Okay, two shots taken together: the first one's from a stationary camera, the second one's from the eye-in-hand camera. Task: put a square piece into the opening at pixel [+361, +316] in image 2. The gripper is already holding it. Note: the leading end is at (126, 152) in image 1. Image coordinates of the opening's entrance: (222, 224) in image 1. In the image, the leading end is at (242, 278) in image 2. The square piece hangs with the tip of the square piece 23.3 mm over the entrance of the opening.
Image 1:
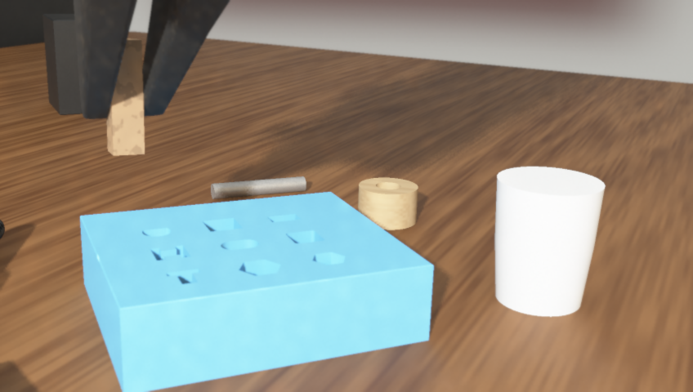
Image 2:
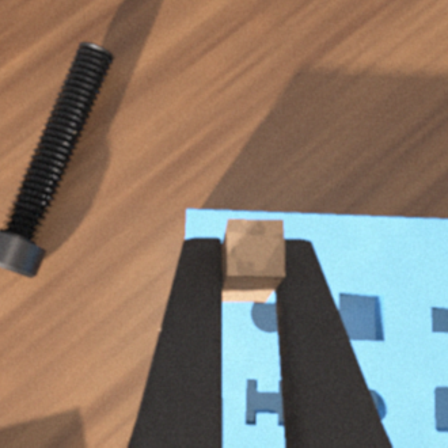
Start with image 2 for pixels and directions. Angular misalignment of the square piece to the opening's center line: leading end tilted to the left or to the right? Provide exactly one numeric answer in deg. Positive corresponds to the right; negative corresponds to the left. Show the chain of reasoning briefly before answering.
Leading end at (242, 278)
30 mm back along its center line: (254, 249)
If it were straight, that would be at (248, 264)
The difference has a component of 6.0 px to the right
At about 6.39 px/mm, that's 6.0 / 6.39 = 0.9 mm
Its rear end leans asin(0.9 / 30) = 2° that way, so its leading end points to the left
Final answer: -2
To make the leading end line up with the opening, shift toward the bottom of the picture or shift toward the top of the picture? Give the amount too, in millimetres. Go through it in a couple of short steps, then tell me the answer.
Leading end at (242, 278), opening at (361, 316)
Gap along the axis ≈ 23.3 mm
Pushed straight in, it lands at (238, 286)
Its miss has a component of 30.2 px toward the top of the picture
Scale that way ≈ 4.7 px/mm
Offset = 30.2 / 4.7 = 6.4 mm
Final answer: down, 6.4 mm
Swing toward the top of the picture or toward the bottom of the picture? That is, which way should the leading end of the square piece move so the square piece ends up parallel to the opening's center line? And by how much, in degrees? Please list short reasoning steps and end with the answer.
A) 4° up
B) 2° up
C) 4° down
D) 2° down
Leading end at (242, 278)
30 mm back along its center line: (254, 249)
If it were straight, that would be at (248, 264)
The difference has a component of 14.5 px toward the top of the picture
At about 6.46 px/mm, that's 14.5 / 6.46 = 2.2 mm
Its rear end leans asin(2.2 / 30) = 4° that way, so its leading end points toward the bottom of the picture
Final answer: A
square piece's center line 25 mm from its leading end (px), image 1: (123, 65)
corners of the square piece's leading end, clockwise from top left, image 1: (107, 150), (138, 149), (144, 154), (113, 155)
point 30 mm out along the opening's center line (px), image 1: (221, 128)
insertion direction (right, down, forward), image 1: [-0.03, 0.95, 0.29]
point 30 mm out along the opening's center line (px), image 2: (390, 311)
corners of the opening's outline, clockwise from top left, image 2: (338, 292), (384, 294), (384, 341), (338, 339)
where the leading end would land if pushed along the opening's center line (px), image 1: (129, 228)
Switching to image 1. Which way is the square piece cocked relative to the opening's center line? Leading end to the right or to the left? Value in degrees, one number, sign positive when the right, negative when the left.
-1
